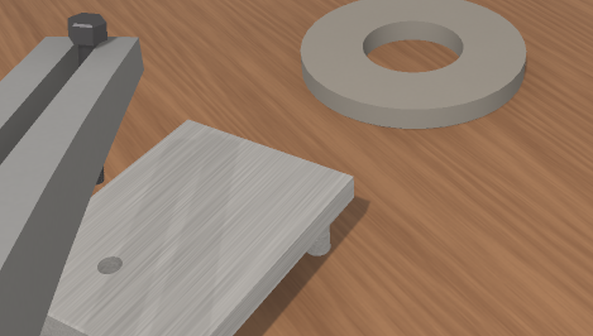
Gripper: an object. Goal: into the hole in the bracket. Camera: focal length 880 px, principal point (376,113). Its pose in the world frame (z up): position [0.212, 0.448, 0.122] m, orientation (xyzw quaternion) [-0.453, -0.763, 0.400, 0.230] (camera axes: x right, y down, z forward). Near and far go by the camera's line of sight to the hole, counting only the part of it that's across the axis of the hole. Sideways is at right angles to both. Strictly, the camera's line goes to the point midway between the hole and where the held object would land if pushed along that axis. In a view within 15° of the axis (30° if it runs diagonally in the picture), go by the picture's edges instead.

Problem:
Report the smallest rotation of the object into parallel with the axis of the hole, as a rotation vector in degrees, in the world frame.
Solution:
[3, 10, 0]

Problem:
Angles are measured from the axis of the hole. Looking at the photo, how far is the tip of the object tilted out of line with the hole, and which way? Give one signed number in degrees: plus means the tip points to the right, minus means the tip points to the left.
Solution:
-9°

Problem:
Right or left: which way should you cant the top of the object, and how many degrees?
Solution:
Left, 9 degrees

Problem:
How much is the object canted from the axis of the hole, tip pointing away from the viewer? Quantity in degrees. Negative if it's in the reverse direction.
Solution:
-4

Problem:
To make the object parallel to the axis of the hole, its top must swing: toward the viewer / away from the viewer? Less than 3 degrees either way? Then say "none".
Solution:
toward

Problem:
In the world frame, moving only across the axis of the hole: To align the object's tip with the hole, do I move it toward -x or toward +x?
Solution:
-x

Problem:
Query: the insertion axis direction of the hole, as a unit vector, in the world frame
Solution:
[0.00, 0.00, -1.00]

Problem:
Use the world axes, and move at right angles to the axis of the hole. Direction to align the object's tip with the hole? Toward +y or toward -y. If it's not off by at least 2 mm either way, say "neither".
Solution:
-y

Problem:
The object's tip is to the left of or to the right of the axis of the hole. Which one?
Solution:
right

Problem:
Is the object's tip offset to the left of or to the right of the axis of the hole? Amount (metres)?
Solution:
right, 0.0009 m

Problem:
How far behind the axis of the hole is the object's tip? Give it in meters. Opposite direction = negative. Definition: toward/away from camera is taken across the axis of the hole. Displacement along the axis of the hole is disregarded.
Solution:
-0.0028

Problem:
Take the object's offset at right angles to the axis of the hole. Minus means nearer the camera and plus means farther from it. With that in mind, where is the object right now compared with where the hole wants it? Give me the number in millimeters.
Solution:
-2.8 mm
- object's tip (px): (94,180)
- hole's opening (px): (109,265)
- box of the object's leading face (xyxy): [84, 175, 104, 185]
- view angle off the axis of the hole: 48 degrees
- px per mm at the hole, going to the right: 6.3
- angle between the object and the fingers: 94 degrees
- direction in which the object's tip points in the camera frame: [-0.11, 0.88, 0.47]
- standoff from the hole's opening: 0.0202 m
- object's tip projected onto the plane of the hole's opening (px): (118,274)
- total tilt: 10 degrees
